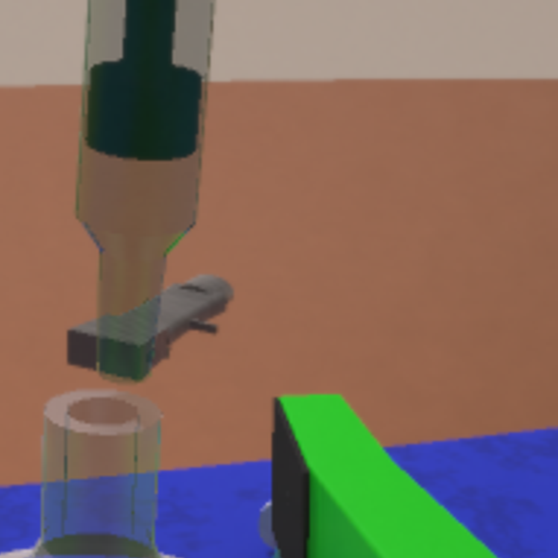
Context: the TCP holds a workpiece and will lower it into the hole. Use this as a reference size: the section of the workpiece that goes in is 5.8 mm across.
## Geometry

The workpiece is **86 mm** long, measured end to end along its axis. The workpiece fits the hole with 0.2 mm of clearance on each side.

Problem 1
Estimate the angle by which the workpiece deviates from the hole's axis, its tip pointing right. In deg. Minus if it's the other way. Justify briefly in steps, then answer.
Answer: Tip at (123, 373)
30 mm back along its center line: (149, 31)
If it were straight, that would be at (139, 27)
The difference has a component of 10.2 px right
At about 12.4 px/mm, that's 10.2 / 12.4 = 0.8 mm
Its back end leans asin(0.8 / 30) = 2° that way, so its tip points left
Final answer: -2

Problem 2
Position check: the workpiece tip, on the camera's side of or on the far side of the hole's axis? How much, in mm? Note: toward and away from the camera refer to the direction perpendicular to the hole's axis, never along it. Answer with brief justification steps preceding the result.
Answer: Tip at (123, 373), hole at (102, 411)
Gap along the axis ≈ 2.1 mm
Pushed straight in, it lands at (122, 395)
Its miss has a component of 16.3 px away from the camera
Scale that way ≈ 4.43 px/mm
Offset = 16.3 / 4.43 = 3.7 mm
Final answer: Far side, 3.7 mm

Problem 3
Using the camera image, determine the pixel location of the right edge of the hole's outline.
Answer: (138, 412)

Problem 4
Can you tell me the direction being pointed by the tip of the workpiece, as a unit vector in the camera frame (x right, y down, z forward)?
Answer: [-0.06, 0.93, 0.37]
